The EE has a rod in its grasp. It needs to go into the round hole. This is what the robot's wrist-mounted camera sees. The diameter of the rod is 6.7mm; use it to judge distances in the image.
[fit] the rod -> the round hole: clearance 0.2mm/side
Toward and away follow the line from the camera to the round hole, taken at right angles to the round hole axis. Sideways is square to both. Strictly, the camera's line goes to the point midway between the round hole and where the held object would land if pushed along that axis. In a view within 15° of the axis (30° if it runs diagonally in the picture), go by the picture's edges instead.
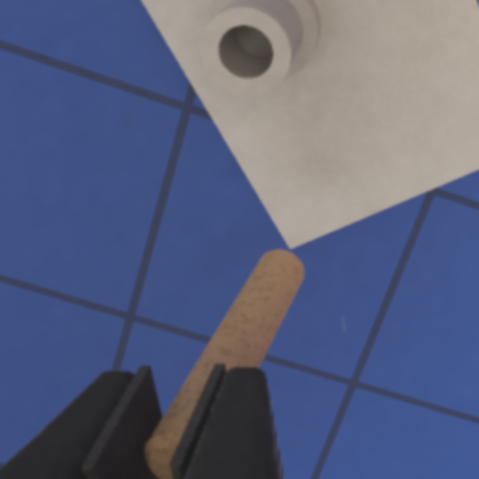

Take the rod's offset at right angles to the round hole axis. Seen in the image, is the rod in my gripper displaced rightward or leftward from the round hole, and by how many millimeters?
Rightward, 16.3 mm

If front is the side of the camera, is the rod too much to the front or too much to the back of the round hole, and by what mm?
Too much to the back, 26.8 mm.

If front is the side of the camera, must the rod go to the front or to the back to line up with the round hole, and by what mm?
To the front, 26.8 mm.

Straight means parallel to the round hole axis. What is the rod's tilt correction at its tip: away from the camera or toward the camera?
The tip needs 5° away from the camera.

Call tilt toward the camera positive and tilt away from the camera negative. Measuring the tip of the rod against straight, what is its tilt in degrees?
+5°

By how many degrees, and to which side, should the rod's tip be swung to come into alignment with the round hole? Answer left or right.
6 degrees, left

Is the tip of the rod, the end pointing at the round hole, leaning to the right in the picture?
Yes
